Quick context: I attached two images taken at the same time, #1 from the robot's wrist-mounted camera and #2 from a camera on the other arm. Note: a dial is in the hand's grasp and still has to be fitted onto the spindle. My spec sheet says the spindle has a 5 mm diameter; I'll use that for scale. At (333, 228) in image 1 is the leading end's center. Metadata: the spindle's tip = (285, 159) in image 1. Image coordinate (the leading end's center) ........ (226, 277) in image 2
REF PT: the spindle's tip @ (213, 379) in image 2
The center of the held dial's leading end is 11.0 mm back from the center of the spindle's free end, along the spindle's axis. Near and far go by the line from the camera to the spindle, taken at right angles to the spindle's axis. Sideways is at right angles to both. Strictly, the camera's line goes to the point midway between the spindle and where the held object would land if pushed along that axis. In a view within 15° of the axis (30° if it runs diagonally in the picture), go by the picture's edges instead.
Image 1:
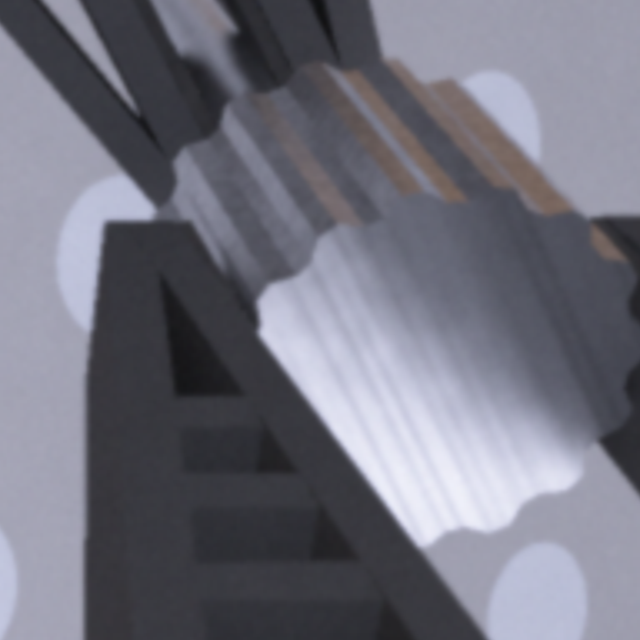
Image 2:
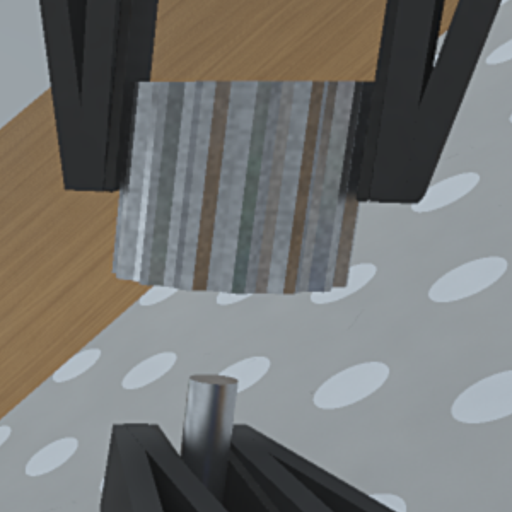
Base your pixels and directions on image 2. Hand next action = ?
It's lined up and straight, so slide it straight on.
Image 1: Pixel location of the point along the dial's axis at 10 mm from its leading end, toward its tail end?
(382, 298)
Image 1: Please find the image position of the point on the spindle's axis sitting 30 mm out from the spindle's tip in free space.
(433, 369)
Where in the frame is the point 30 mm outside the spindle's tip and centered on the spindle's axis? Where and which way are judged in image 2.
(249, 87)
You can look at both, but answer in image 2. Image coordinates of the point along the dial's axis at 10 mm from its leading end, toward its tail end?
(238, 179)
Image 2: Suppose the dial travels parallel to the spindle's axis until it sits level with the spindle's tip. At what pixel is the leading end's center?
(213, 379)
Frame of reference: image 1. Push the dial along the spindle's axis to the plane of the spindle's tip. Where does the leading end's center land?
(285, 159)
